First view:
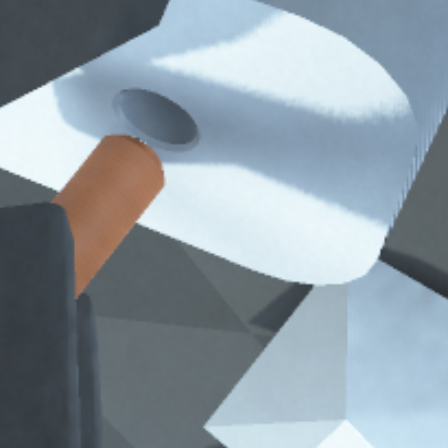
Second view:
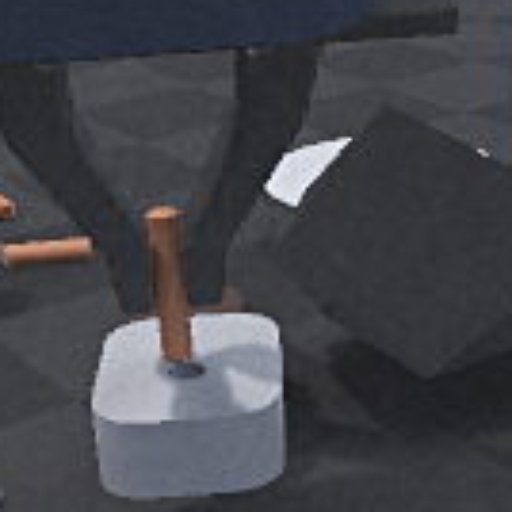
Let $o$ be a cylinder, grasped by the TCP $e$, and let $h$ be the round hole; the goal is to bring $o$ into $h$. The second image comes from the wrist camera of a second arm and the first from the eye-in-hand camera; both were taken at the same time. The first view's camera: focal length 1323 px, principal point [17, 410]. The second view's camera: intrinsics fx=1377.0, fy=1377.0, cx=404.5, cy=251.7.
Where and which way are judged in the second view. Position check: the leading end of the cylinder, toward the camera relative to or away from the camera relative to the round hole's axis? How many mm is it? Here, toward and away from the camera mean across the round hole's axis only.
away, 0.4 mm

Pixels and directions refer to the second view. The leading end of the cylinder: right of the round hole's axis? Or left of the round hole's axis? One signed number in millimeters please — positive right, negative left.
-1.7

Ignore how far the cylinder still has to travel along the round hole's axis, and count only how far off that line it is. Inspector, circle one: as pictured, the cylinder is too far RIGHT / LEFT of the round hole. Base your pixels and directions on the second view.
Left

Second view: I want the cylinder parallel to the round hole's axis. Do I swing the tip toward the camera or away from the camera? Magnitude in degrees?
away, 10°
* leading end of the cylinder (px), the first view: [140, 154]
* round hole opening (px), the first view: [155, 120]
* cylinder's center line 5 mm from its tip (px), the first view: [106, 196]
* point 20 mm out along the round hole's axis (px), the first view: [53, 309]
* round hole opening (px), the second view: [187, 370]
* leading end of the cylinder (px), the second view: [178, 359]
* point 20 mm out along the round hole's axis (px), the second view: [179, 287]
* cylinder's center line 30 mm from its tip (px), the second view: [163, 225]
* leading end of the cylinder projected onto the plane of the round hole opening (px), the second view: [179, 370]
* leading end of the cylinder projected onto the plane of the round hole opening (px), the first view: [152, 130]

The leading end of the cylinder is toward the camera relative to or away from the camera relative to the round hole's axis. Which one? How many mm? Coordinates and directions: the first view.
away, 1.7 mm

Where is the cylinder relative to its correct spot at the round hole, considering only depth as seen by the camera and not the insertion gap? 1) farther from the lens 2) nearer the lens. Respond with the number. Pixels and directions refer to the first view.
1
